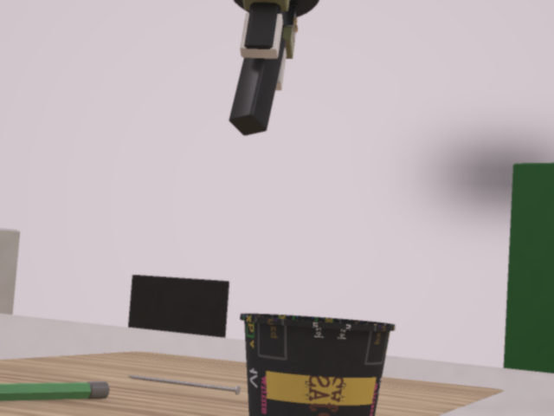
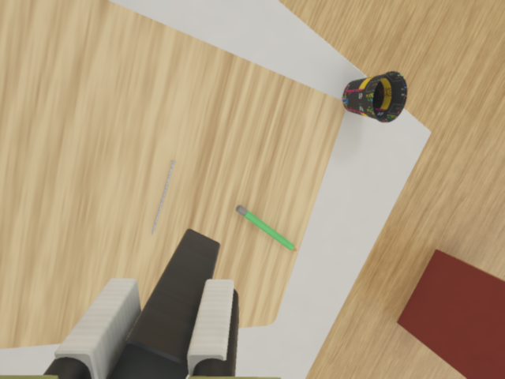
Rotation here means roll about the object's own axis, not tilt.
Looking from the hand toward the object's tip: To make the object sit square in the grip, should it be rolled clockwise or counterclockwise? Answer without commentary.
Counterclockwise
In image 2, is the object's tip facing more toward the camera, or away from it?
Away
